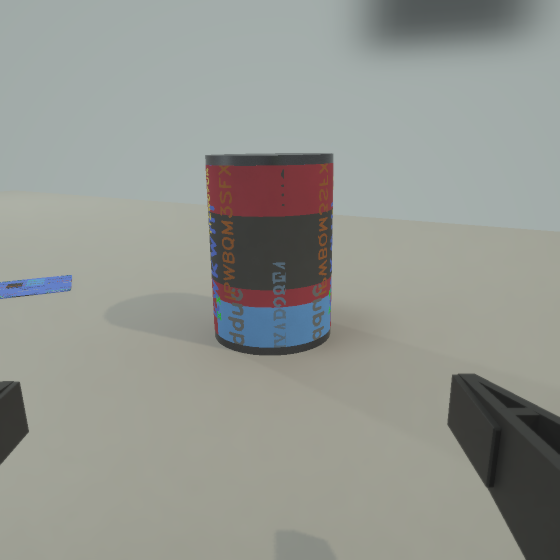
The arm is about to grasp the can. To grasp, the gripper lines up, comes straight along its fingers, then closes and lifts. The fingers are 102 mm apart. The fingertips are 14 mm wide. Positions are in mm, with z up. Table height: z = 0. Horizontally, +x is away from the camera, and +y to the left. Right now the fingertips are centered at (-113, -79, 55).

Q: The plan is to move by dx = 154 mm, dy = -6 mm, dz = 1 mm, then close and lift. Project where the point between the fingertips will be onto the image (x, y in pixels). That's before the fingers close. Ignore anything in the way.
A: (273, 255)

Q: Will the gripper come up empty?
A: Yes
